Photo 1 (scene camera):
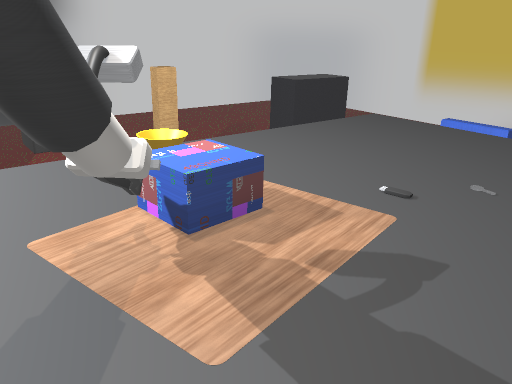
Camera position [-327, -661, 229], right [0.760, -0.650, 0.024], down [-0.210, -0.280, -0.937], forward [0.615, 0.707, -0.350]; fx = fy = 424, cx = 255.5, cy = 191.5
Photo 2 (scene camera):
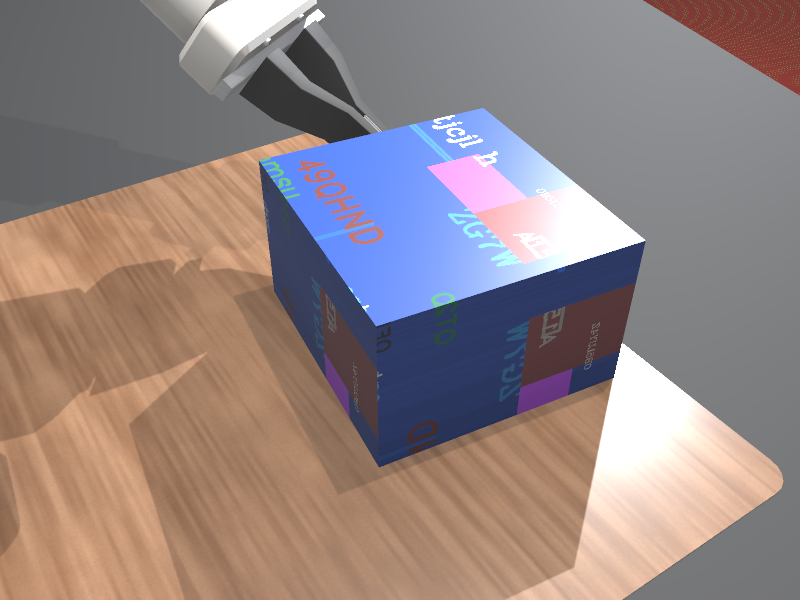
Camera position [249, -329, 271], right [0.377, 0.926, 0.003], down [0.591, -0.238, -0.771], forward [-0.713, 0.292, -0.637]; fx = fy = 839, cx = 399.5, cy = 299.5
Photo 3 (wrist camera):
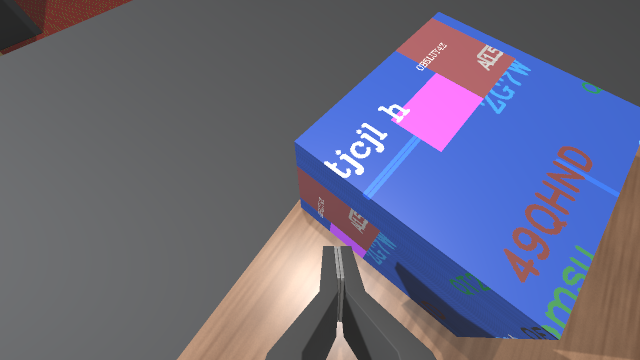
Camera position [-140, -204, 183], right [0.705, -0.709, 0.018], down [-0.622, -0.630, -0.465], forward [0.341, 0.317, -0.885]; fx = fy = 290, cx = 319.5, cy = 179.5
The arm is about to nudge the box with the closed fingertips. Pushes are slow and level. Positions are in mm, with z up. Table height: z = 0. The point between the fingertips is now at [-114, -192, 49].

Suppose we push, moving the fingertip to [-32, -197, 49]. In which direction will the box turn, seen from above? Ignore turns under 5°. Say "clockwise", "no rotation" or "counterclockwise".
no rotation
